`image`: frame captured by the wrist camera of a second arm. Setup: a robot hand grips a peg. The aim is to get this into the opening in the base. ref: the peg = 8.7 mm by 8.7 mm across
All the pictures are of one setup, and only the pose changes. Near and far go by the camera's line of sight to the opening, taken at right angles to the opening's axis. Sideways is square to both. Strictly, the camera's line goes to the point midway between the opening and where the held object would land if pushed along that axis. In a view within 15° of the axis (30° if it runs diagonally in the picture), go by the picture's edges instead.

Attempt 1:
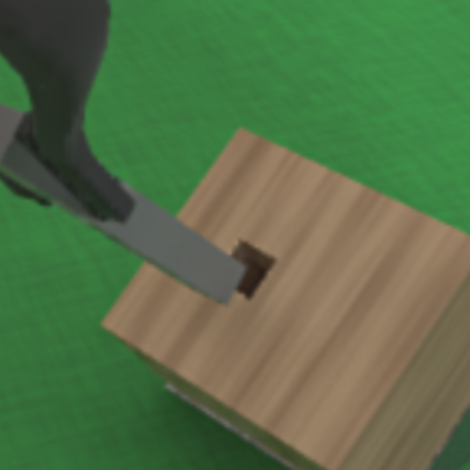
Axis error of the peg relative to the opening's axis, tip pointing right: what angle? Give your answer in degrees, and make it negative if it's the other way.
8
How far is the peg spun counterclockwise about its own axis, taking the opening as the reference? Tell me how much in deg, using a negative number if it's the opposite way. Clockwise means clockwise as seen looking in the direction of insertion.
5
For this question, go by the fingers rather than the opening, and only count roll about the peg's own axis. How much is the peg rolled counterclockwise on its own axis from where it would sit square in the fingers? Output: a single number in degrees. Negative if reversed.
-8
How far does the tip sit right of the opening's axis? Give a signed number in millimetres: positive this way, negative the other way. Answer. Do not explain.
-5.1
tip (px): [219, 279]
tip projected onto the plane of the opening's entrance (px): [228, 289]
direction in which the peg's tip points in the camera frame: [0.51, 0.33, 0.80]

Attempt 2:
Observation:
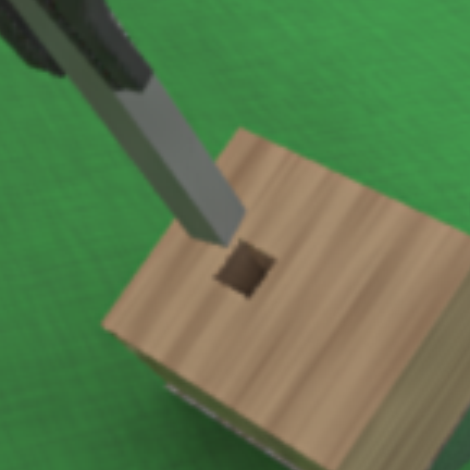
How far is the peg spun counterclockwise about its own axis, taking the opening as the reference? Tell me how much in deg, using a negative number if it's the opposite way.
11
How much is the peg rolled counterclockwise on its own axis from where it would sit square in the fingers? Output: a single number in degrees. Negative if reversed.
0
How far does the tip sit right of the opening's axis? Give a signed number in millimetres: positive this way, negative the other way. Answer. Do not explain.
1.8
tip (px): [218, 224]
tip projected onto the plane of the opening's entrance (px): [250, 261]
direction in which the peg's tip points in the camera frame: [0.43, 0.52, 0.74]

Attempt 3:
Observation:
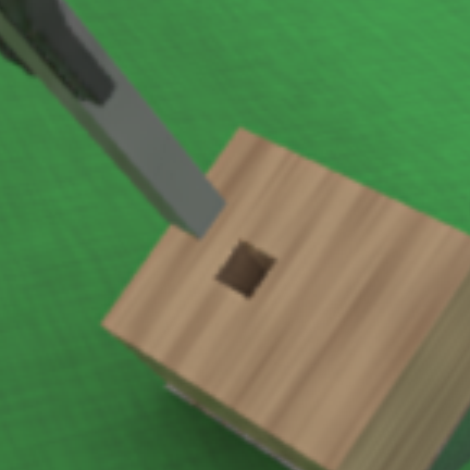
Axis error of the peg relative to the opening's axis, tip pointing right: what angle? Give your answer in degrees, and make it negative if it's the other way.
0
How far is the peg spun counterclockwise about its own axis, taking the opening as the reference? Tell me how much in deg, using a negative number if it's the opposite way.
0
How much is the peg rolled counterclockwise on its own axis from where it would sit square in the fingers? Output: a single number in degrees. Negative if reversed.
0
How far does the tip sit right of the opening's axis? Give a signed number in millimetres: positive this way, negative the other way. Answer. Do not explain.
0.0
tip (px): [197, 212]
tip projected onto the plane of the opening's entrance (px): [244, 269]
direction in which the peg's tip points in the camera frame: [0.44, 0.45, 0.78]

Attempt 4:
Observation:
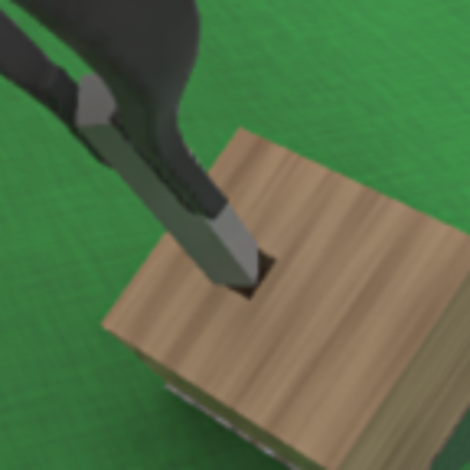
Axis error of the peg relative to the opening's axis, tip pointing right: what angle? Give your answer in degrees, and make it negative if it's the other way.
-1
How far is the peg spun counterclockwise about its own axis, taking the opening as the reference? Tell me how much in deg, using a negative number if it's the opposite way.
32
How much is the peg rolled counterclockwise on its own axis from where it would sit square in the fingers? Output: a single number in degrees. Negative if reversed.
31
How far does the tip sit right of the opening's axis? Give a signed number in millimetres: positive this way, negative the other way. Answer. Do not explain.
-0.8
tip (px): [236, 265]
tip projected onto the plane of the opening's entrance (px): [238, 267]
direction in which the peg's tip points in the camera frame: [0.34, 0.36, 0.87]

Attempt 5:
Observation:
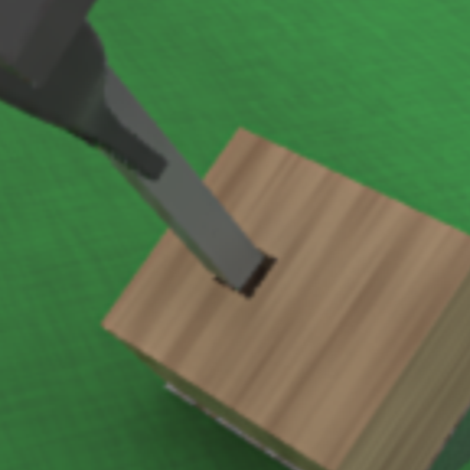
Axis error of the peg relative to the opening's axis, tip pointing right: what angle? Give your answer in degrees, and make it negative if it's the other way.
0
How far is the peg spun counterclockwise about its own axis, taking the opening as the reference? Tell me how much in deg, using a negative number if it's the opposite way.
-3
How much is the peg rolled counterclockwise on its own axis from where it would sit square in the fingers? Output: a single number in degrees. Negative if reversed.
-1
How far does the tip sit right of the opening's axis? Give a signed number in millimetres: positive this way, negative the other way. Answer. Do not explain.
-0.7
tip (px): [236, 264]
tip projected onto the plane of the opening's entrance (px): [236, 264]
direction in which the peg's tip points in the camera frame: [0.44, 0.45, 0.78]

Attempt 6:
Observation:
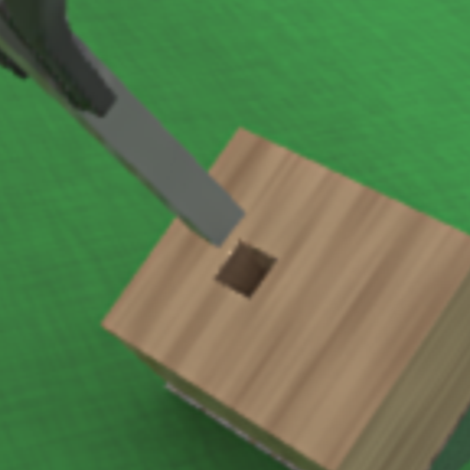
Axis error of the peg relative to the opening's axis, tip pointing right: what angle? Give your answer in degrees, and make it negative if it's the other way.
3
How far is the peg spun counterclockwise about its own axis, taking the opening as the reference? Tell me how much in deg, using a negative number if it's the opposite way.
-5
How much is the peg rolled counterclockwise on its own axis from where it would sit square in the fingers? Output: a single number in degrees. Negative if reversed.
-4
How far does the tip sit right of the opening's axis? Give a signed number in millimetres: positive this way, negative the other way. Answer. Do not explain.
2.0
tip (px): [217, 221]
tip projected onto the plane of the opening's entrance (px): [252, 263]
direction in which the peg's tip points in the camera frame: [0.52, 0.46, 0.72]

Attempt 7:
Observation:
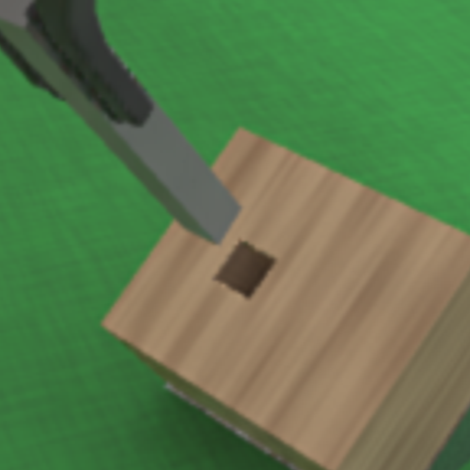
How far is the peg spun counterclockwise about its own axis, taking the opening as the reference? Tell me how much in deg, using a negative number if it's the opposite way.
3
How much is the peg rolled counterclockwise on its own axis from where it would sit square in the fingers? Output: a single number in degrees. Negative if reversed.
0
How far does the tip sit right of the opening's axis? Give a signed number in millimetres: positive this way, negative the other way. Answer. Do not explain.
1.6
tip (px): [212, 218]
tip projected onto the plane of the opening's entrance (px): [249, 262]
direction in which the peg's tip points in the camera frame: [0.42, 0.42, 0.81]

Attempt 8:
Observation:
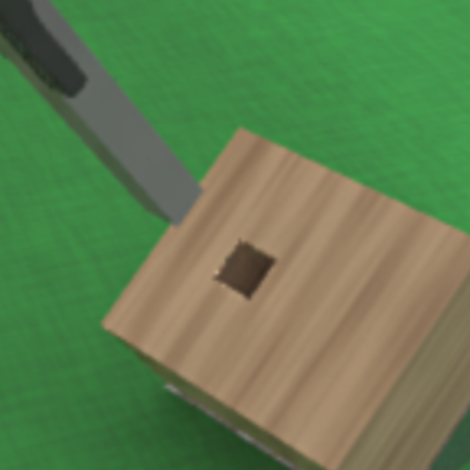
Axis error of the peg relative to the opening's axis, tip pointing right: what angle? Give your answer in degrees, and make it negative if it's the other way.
0
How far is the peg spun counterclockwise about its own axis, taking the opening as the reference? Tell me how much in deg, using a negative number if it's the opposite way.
1
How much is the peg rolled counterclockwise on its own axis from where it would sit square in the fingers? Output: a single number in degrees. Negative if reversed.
6
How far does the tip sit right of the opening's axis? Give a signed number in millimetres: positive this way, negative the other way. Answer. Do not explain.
-1.8
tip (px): [174, 200]
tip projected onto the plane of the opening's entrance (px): [226, 260]
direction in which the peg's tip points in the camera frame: [0.43, 0.45, 0.78]
